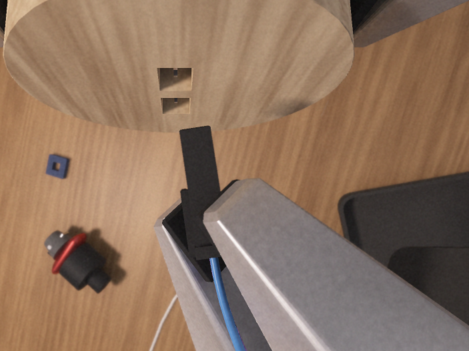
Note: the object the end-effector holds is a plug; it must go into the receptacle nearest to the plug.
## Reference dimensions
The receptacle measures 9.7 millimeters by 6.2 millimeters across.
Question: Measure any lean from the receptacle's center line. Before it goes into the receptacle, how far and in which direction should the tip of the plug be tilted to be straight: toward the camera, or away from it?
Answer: 4.2° away from the camera
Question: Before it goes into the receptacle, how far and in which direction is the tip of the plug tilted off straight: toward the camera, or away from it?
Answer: 4.2° toward the camera
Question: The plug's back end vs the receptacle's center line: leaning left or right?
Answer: right
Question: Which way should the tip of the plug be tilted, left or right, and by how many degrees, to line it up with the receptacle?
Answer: Right, 8.0 degrees
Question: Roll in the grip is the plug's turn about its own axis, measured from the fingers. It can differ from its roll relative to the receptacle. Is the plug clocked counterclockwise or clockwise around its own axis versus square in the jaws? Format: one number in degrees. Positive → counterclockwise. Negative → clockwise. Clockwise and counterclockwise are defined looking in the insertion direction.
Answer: 30.8
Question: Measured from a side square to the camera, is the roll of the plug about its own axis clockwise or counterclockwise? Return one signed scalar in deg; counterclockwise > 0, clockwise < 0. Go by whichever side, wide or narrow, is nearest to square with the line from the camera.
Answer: -1.5
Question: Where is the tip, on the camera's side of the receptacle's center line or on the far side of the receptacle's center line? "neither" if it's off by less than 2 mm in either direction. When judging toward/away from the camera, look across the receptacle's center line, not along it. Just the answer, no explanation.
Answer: far side
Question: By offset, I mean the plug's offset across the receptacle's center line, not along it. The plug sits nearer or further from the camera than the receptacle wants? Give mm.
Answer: Further, 2.9 mm.
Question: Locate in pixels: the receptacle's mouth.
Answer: (175, 80)
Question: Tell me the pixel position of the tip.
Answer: (194, 132)
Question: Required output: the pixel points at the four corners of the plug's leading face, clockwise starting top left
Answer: (178, 129), (210, 124), (208, 135), (181, 139)
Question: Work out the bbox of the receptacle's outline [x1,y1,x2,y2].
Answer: [156, 68, 193, 91]
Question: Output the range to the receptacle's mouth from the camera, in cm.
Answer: 7.0 cm
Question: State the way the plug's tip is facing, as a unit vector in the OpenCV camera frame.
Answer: [-0.14, -0.98, 0.12]
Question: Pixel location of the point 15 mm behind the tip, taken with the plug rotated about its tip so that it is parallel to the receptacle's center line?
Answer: (195, 213)
